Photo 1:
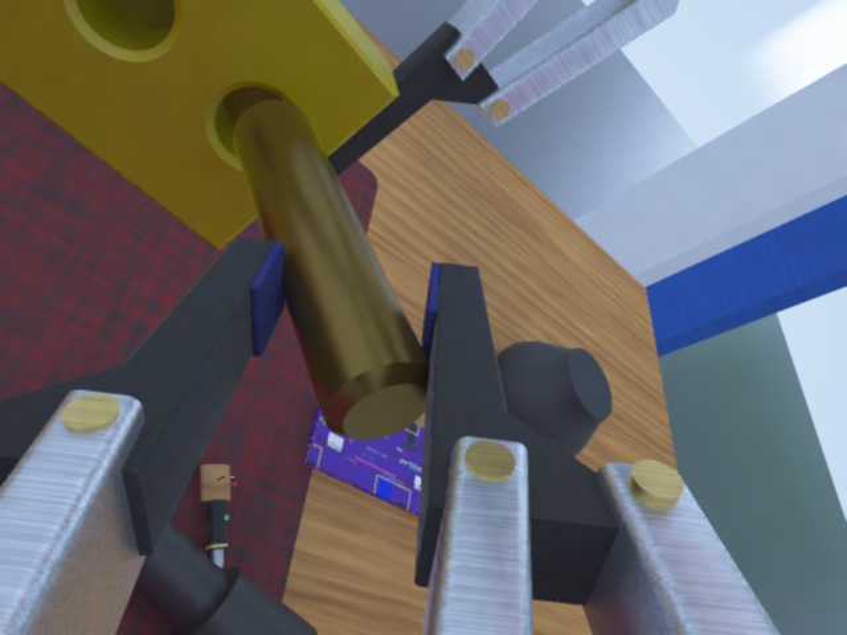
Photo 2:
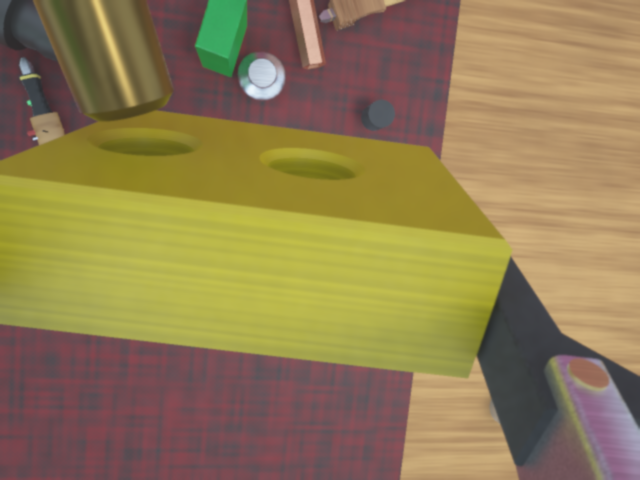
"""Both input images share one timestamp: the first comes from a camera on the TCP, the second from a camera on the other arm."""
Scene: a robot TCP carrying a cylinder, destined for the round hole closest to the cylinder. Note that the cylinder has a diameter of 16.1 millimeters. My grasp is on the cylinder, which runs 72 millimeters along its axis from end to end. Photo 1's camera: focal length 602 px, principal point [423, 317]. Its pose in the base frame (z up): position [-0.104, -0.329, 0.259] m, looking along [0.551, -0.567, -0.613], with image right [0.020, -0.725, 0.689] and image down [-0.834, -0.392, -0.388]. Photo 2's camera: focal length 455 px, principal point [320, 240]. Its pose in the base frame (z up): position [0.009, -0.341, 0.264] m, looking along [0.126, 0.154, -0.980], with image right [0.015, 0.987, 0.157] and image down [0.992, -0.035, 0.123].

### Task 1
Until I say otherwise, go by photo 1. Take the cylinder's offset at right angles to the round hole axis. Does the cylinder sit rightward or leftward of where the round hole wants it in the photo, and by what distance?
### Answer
Rightward, 3.2 mm
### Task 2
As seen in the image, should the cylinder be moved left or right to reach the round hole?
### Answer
Left
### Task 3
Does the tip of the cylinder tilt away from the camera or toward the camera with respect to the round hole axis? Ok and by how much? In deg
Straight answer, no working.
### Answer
toward, 5.0°
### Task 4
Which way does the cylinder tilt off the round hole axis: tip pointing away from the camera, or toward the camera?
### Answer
toward
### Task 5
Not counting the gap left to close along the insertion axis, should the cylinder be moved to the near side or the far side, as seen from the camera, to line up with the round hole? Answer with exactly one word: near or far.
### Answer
far
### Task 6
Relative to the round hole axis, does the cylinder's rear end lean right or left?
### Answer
right
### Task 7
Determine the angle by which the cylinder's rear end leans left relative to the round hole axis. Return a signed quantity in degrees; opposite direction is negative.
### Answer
-16.2
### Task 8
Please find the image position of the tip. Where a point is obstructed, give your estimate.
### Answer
[271, 132]
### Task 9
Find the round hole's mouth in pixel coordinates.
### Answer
[255, 130]
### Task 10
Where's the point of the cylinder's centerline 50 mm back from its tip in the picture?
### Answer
[340, 299]
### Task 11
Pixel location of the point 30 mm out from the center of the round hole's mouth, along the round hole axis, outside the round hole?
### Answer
[242, 195]
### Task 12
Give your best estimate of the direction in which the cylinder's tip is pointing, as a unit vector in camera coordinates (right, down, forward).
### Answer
[-0.37, -0.71, 0.60]
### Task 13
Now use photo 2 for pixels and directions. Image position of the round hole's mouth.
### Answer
[147, 140]
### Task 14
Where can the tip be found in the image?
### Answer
[131, 111]
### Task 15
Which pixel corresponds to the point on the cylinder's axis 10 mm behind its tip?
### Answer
[110, 51]
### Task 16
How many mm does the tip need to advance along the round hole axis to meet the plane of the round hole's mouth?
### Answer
6.1 mm
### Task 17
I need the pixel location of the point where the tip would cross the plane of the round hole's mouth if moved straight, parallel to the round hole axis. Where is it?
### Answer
[133, 145]
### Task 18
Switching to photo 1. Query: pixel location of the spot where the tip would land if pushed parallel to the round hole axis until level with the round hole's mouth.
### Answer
[273, 120]
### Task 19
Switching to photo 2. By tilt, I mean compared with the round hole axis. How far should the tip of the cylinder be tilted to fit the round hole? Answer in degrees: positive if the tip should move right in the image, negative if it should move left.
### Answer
-16.9°
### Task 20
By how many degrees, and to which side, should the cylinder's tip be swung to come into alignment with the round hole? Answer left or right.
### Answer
16.9 degrees, left
